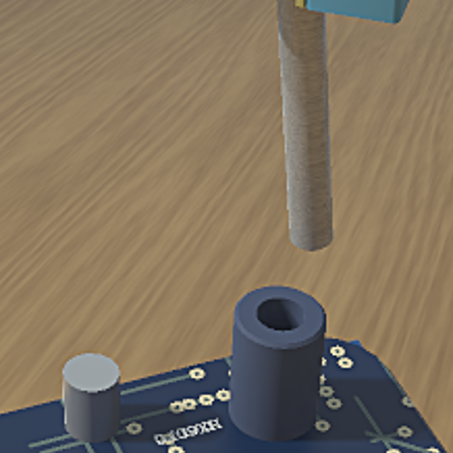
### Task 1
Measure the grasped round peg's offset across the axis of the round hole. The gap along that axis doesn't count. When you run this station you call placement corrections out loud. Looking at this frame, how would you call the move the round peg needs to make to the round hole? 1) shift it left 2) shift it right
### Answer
1
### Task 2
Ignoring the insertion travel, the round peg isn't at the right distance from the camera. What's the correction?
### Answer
Bring it closer to the camera.
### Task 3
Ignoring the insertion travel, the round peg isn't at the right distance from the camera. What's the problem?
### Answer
It's too far from the camera.
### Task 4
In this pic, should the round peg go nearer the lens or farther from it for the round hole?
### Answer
Nearer
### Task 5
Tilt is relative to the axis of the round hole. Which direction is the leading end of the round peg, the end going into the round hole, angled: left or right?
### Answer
right
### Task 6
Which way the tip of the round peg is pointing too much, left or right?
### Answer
It points too much to the right.
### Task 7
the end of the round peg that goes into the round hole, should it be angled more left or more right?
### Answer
left
